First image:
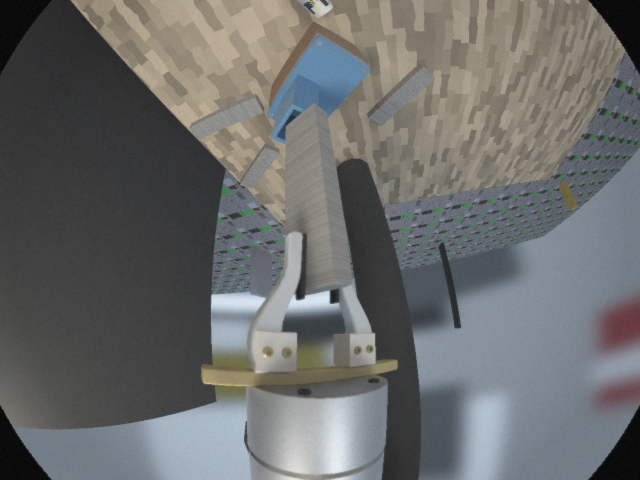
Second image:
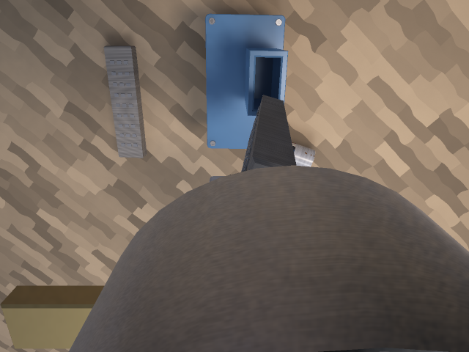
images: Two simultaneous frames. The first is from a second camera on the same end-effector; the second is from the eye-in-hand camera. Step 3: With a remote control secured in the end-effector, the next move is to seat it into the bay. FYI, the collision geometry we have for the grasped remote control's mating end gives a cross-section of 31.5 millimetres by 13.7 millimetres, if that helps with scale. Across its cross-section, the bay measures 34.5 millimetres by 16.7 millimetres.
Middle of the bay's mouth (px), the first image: [293, 127]
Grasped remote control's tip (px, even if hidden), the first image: [305, 118]
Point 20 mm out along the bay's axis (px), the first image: [291, 141]
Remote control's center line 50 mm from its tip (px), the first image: [308, 164]
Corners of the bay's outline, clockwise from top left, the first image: [294, 110], [311, 118], [292, 144], [276, 137]
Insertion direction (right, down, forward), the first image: [0.00, -0.90, 0.43]
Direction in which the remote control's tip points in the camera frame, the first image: [-0.08, -0.92, 0.37]
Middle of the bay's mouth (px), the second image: [267, 84]
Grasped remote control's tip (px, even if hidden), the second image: [266, 120]
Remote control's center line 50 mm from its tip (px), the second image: [264, 140]
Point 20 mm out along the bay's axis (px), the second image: [270, 88]
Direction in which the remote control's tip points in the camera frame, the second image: [0.10, -0.37, 0.92]
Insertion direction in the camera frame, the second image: [0.00, -0.38, 0.93]
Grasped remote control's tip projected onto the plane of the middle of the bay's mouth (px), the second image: [264, 116]
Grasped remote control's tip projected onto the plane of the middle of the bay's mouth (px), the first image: [306, 110]

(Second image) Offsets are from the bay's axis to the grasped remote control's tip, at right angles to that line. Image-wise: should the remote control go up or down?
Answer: Up

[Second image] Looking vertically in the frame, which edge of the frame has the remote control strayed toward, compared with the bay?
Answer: The bottom edge

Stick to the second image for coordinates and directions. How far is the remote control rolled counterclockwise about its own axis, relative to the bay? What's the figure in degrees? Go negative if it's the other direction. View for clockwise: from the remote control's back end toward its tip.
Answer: -14

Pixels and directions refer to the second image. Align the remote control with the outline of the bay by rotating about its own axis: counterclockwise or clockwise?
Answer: Counterclockwise

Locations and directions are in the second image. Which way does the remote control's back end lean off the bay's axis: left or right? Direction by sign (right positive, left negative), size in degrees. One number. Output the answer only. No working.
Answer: -6

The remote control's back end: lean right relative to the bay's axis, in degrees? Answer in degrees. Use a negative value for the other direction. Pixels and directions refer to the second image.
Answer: -6

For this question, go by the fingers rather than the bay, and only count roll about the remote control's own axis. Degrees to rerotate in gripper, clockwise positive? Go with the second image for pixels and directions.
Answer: -15°

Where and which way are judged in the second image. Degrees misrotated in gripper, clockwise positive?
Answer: +15°
